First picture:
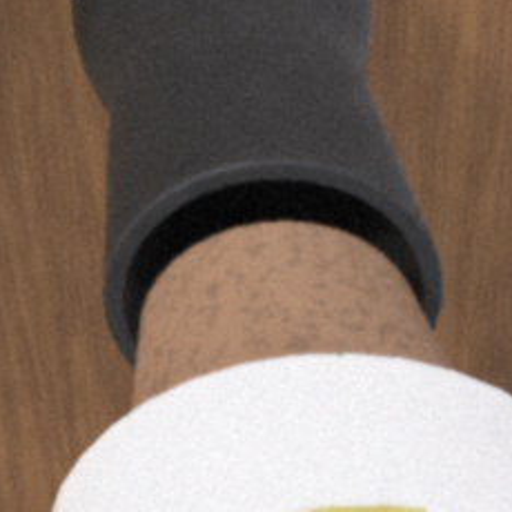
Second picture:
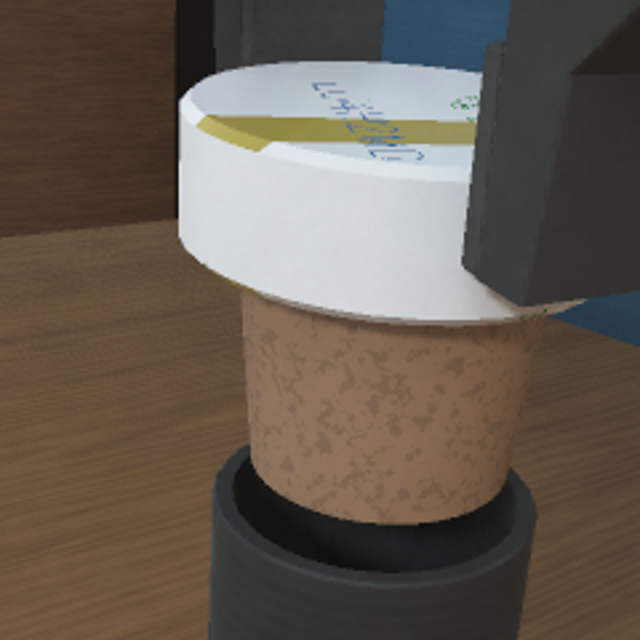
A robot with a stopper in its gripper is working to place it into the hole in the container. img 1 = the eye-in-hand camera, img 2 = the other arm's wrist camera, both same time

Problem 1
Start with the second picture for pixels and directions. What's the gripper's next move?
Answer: It's lined up and straight, so guide it straight in.
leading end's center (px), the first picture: (277, 333)
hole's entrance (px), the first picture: (271, 302)
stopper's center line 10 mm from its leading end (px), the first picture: (291, 408)
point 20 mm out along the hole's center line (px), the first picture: (298, 454)
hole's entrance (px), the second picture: (376, 491)
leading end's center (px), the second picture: (379, 456)
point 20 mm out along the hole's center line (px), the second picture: (391, 331)
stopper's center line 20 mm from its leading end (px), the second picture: (394, 290)
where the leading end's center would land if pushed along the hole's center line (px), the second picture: (376, 491)
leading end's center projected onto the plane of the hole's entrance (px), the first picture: (271, 303)
